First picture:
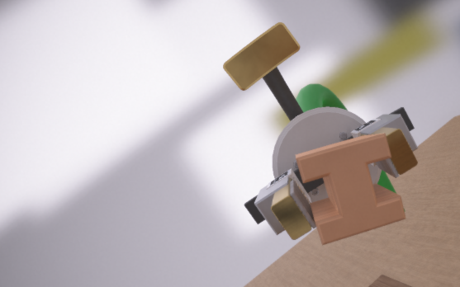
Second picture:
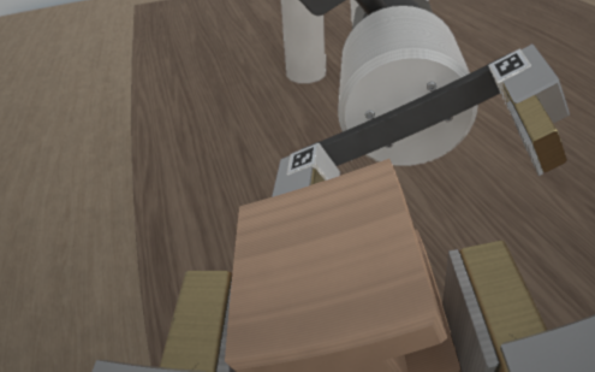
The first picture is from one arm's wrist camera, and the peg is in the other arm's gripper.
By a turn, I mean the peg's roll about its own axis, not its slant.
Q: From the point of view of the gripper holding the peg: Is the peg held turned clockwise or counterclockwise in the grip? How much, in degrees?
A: counterclockwise, 16°
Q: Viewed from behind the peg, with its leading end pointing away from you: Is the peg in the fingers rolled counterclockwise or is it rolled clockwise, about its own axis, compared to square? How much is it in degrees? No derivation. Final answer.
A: counterclockwise, 16°
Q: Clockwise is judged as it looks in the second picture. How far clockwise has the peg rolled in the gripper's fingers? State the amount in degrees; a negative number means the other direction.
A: -16
